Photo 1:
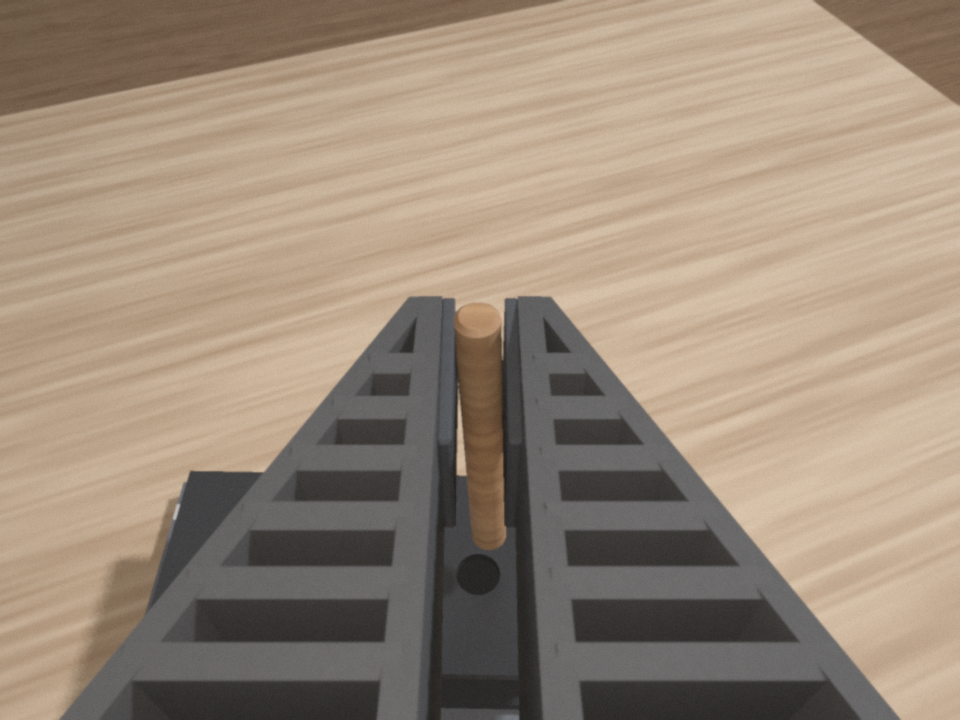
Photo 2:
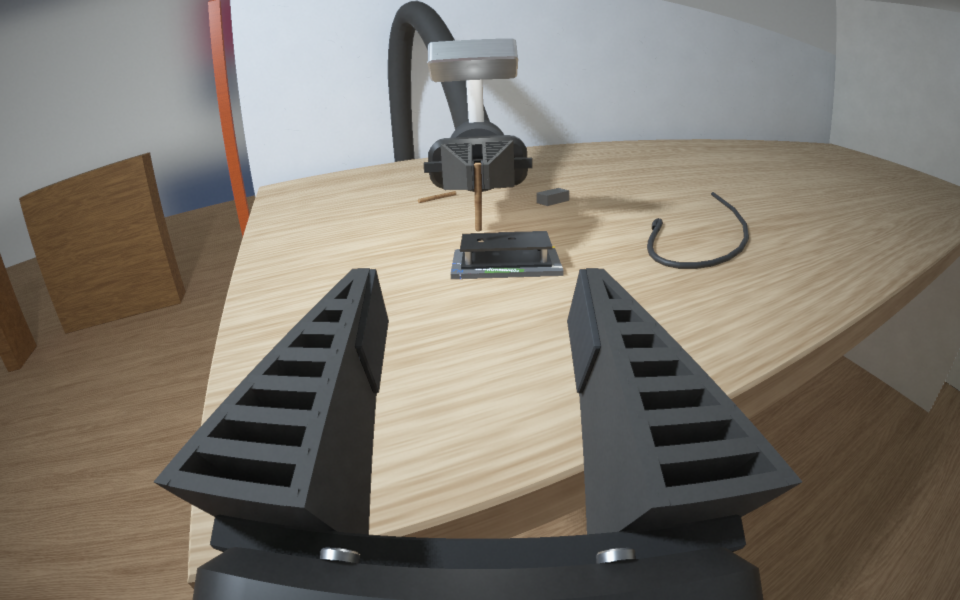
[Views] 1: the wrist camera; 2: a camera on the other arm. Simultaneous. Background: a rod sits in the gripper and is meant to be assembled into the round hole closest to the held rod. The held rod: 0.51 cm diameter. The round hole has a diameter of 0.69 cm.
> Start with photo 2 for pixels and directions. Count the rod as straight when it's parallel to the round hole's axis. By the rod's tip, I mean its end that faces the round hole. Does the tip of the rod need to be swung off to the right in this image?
Yes.

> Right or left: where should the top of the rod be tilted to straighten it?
left

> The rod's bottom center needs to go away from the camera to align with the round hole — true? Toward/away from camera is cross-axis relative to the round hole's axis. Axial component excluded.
yes

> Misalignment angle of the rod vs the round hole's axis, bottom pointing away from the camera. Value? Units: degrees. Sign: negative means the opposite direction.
0

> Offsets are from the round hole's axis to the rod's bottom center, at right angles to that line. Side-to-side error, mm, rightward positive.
-2 mm

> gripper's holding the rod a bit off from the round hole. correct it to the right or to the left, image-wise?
to the right
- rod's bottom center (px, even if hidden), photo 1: (489, 536)
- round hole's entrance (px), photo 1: (478, 574)
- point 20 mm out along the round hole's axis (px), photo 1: (477, 508)
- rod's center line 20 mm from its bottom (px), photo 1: (485, 464)
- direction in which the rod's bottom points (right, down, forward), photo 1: [0.03, 0.64, 0.77]
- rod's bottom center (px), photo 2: (478, 230)
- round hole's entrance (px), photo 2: (481, 239)
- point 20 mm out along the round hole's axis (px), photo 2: (480, 213)
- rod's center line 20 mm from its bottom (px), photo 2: (478, 203)
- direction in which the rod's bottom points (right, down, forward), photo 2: [0.01, 0.89, 0.46]
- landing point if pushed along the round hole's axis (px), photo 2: (479, 240)
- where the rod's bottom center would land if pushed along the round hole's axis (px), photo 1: (488, 560)
